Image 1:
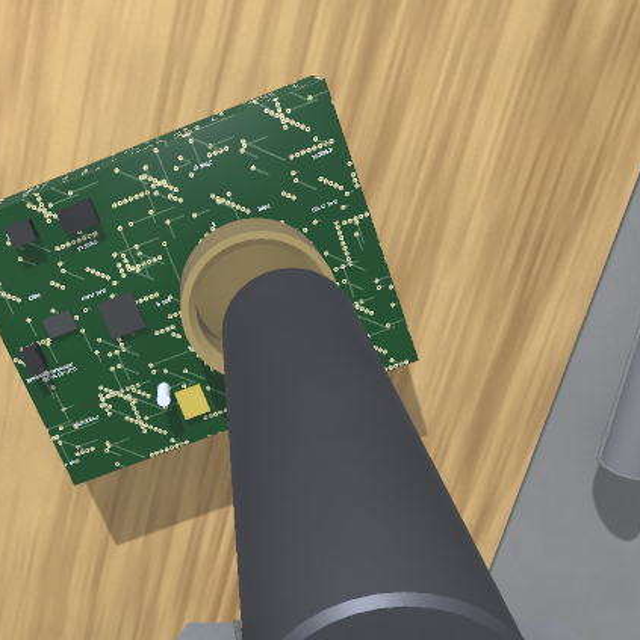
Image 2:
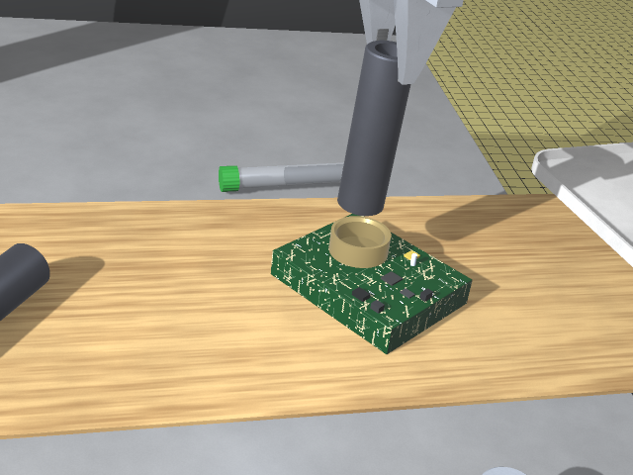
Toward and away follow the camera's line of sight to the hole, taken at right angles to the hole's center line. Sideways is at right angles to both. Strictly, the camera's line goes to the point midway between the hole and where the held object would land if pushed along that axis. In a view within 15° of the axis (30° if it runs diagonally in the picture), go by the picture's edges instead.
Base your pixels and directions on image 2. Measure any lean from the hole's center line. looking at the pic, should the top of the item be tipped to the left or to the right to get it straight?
left

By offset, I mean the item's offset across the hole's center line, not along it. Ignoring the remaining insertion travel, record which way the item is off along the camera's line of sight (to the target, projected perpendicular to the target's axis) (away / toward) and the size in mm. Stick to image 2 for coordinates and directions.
Away, 3.4 mm

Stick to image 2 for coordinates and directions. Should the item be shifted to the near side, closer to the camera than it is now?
Yes

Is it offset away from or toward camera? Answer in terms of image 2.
Away

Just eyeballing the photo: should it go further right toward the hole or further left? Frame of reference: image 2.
It should go further right.
